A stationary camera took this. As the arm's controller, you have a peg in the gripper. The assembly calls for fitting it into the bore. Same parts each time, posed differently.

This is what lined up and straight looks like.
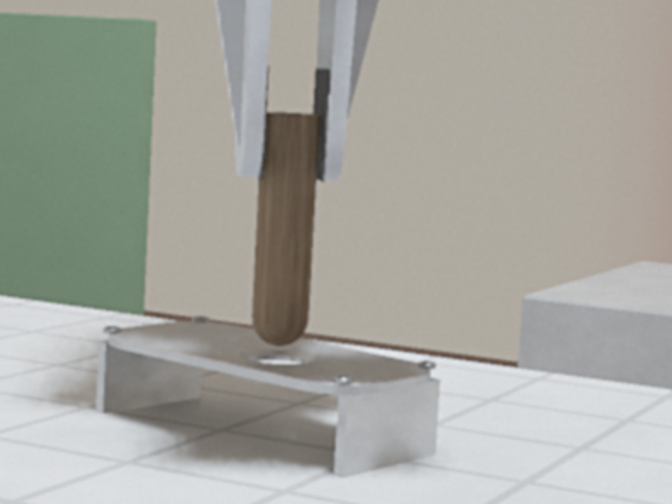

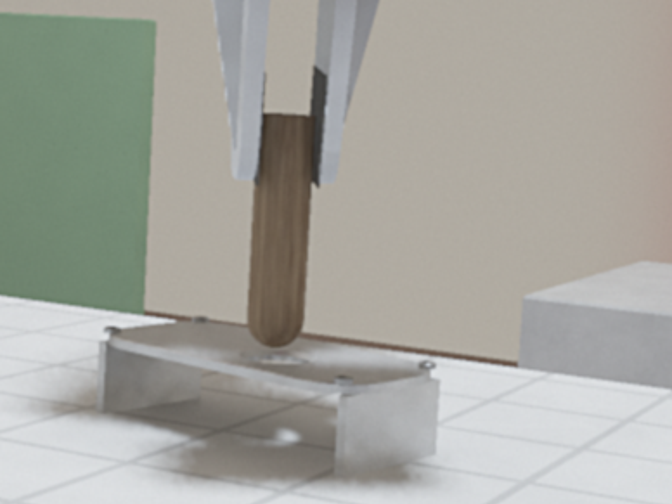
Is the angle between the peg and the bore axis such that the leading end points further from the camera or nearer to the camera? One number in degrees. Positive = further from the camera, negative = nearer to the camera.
1

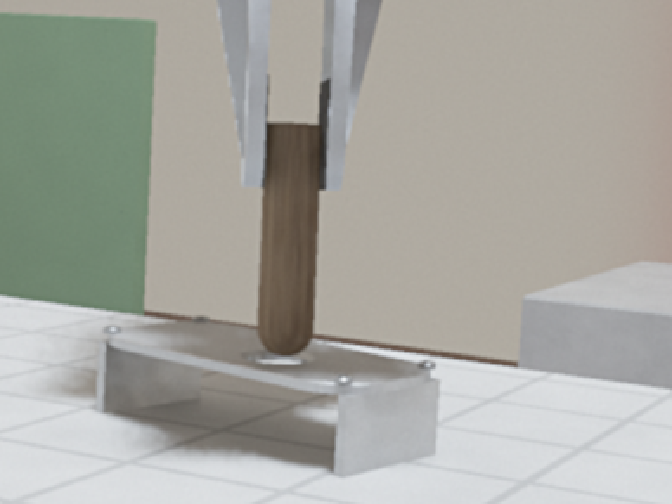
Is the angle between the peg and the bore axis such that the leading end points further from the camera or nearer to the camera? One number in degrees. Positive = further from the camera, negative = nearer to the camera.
-5

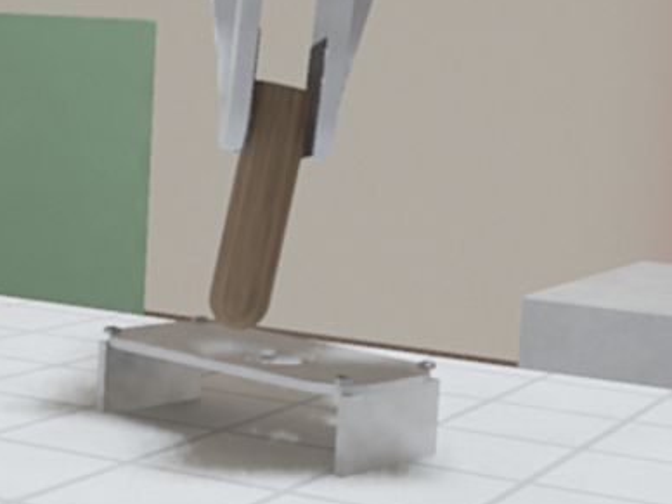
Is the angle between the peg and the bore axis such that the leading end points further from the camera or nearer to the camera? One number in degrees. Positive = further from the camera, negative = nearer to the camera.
-4

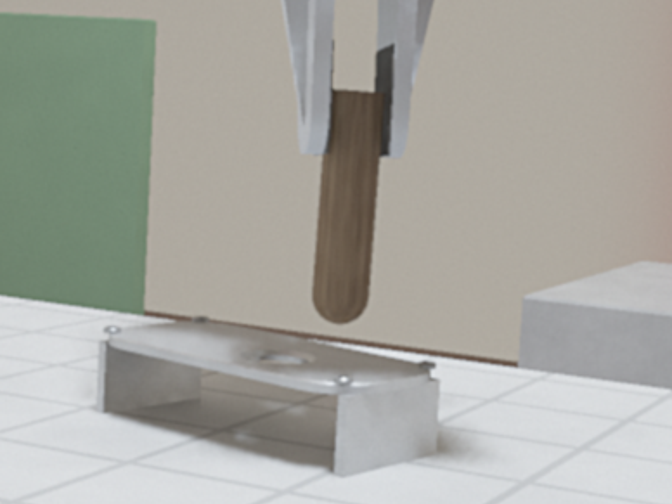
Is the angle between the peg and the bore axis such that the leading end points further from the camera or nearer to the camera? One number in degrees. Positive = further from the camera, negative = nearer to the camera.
-2

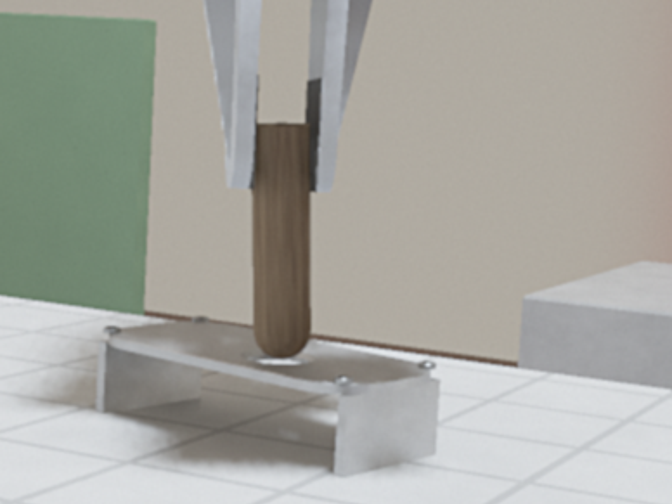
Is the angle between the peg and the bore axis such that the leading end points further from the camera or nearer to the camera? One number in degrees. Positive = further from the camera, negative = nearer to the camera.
2

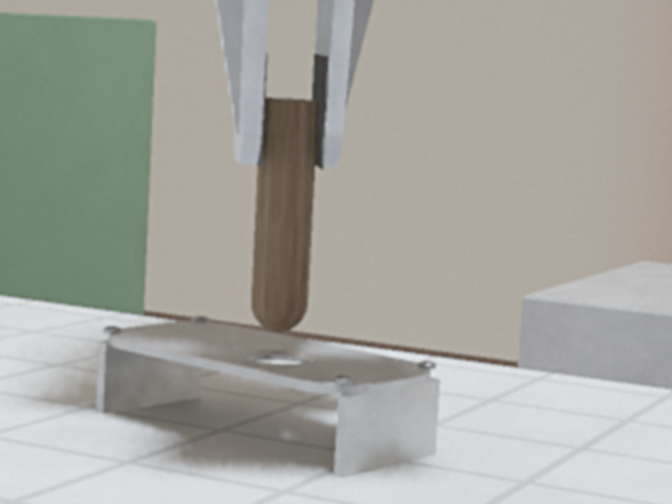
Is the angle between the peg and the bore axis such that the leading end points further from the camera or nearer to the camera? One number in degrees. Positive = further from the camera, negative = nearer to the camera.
2

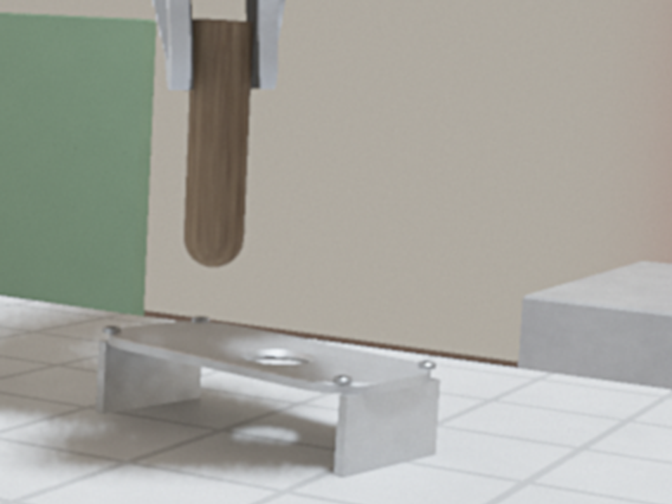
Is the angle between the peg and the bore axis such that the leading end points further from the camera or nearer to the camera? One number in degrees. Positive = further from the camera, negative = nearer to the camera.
-1
